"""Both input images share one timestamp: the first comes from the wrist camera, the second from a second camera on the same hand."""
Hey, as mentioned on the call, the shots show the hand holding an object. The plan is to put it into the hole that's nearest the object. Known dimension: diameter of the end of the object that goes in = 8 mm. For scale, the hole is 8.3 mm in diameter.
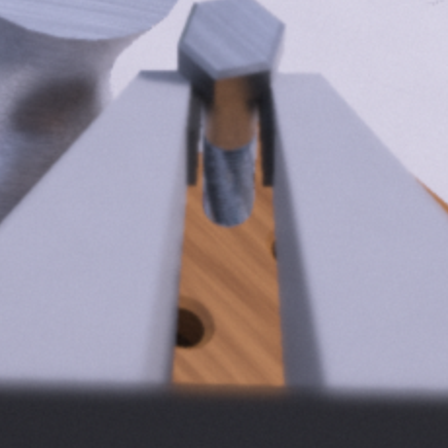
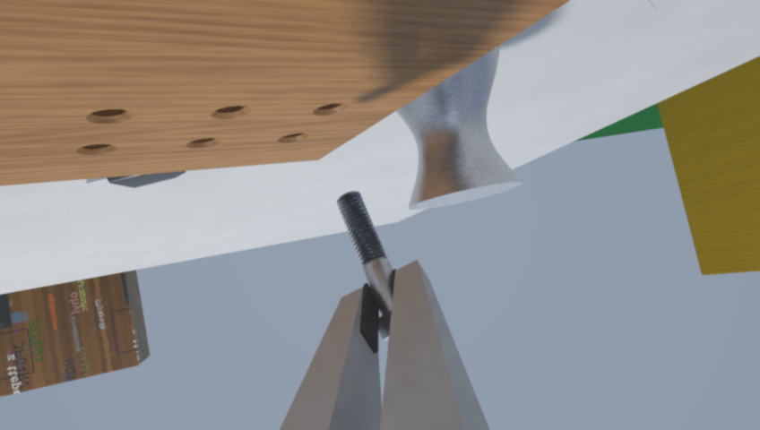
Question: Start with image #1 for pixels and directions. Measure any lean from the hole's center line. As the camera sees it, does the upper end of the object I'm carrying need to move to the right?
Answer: Yes

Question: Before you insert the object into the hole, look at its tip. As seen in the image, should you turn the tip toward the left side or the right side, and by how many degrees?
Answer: The left side, 10 degrees

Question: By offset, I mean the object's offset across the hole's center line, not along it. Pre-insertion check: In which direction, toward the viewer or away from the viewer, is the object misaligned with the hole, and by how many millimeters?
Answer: Away from the viewer, 0.9 mm

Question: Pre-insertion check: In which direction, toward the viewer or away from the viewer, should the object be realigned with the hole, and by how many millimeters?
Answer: Toward the viewer, 0.9 mm

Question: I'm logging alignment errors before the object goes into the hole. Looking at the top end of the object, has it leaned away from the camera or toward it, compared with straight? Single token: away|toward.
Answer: toward
